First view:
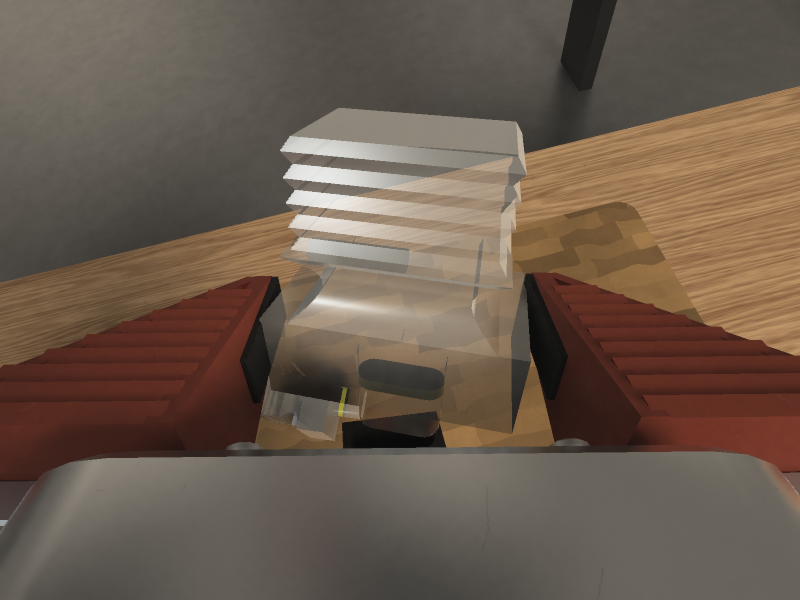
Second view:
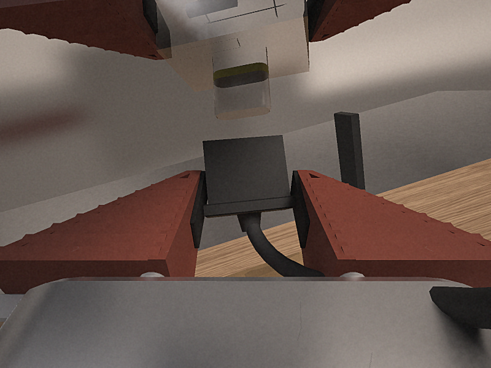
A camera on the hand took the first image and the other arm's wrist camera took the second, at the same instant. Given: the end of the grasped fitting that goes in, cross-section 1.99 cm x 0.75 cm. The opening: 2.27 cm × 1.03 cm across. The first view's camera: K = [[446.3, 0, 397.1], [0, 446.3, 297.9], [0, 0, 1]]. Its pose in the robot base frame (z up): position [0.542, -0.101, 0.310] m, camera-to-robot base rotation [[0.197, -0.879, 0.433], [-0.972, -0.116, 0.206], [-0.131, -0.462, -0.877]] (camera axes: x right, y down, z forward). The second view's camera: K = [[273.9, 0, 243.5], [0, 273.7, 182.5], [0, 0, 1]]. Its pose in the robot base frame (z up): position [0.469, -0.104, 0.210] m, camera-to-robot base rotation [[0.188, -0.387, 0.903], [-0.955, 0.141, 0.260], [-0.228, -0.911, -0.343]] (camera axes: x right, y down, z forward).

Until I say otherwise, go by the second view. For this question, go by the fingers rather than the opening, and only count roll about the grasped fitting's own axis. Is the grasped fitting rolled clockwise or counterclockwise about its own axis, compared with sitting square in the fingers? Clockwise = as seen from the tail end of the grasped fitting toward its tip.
Clockwise
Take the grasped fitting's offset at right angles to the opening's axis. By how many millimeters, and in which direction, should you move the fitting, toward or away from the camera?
3.0 mm away from the camera
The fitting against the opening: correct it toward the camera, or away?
away
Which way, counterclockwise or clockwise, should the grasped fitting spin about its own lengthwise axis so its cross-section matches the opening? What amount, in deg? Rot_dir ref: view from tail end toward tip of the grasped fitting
Counterclockwise, 20°
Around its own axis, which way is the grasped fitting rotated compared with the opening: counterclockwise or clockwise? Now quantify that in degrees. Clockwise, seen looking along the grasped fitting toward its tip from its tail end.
Clockwise, 20°
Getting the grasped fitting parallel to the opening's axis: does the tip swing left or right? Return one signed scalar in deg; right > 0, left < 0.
3
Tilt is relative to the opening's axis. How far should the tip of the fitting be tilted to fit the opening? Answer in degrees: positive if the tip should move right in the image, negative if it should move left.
+3°
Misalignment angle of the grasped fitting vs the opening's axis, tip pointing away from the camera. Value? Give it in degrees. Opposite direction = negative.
-1
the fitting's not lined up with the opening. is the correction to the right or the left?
to the left
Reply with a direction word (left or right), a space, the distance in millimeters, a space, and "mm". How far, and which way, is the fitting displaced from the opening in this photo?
right 1.7 mm
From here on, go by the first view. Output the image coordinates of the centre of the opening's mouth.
(392,437)
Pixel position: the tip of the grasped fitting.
(398,421)
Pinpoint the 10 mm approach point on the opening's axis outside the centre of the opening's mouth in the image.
(391,410)
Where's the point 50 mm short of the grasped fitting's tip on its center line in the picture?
(408,235)
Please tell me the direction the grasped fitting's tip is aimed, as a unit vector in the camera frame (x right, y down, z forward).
[-0.03, 0.84, 0.55]
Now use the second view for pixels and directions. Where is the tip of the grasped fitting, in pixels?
(242,113)
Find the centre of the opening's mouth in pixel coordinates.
(241,144)
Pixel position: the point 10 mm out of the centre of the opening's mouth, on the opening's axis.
(238,116)
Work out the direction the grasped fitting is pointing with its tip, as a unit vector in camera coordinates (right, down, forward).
[0.06, 0.99, -0.15]
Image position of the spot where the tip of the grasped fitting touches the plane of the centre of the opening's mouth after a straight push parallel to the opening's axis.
(245,140)
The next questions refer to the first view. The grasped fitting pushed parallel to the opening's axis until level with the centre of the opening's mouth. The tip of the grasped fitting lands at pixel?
(399,446)
